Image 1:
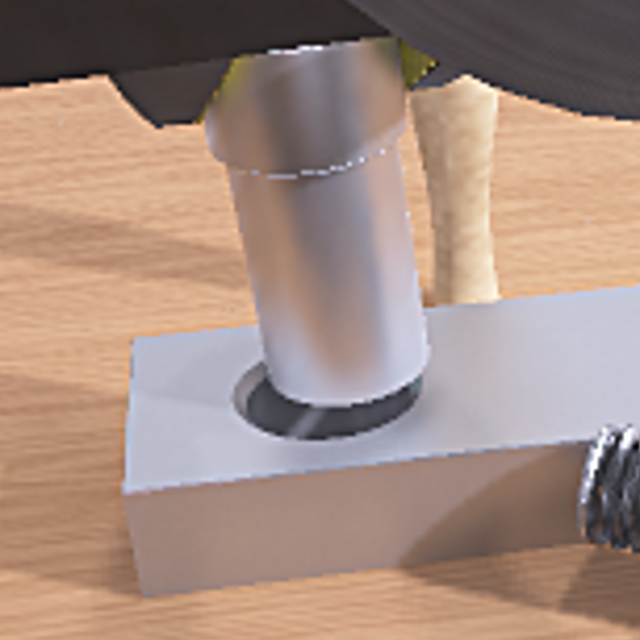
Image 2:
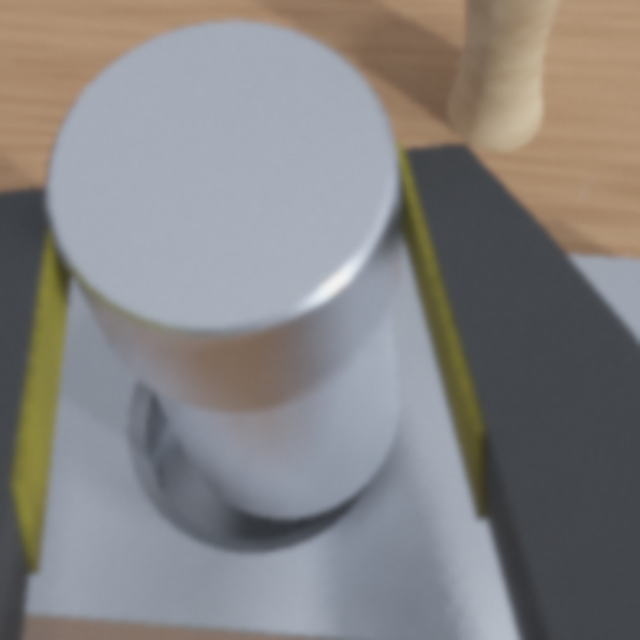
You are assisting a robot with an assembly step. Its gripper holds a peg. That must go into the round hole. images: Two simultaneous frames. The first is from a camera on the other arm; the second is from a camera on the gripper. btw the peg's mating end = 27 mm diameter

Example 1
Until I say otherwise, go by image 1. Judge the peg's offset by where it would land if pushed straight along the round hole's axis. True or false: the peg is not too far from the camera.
False

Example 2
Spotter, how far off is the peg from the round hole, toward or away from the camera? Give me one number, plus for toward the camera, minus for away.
-0.8 mm

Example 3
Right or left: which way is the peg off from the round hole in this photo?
It's off to the right.

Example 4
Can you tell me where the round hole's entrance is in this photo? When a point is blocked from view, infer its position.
[327, 388]

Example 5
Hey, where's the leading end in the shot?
[348, 361]

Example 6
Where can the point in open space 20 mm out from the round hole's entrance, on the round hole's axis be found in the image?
[315, 284]

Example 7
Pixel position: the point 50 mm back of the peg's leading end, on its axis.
[300, 83]

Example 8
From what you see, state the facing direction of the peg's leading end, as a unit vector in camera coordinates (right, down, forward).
[0.07, 0.82, 0.57]

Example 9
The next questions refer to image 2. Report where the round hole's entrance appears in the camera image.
[256, 419]

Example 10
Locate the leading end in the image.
[287, 403]

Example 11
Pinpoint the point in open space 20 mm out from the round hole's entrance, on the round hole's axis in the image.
[245, 359]

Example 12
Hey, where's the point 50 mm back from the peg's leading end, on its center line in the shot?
[235, 222]

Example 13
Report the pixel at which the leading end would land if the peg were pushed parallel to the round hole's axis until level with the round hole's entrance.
[289, 416]

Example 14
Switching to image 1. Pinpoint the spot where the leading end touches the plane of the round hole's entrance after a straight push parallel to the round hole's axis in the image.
[351, 383]
